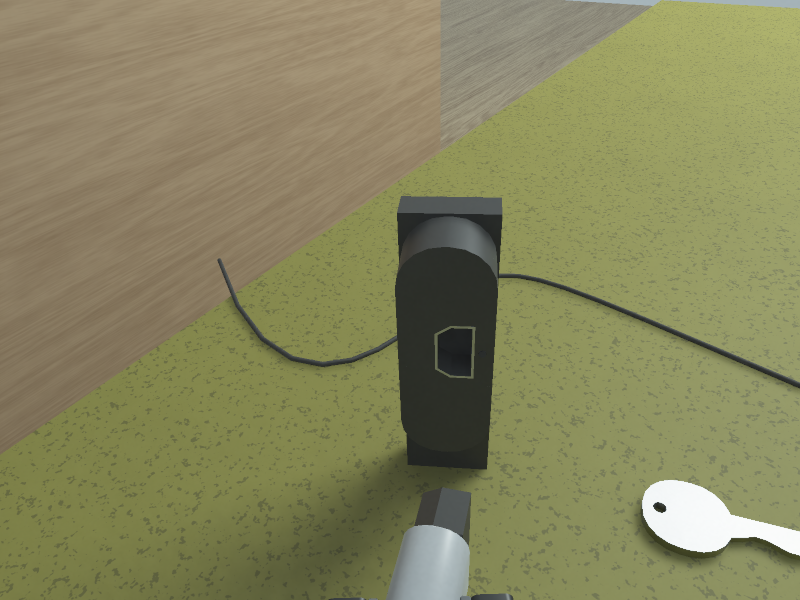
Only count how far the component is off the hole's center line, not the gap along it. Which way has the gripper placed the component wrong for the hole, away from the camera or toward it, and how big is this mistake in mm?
Toward the camera, 7.3 mm.

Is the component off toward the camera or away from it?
toward

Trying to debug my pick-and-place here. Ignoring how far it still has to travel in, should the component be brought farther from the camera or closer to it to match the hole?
Farther

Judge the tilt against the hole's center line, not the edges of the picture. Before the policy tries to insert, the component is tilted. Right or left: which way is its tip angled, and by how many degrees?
Right, 8 degrees

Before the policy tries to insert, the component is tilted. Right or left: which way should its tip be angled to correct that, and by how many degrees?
Left, 8 degrees

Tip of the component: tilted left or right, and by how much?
Right by 8°
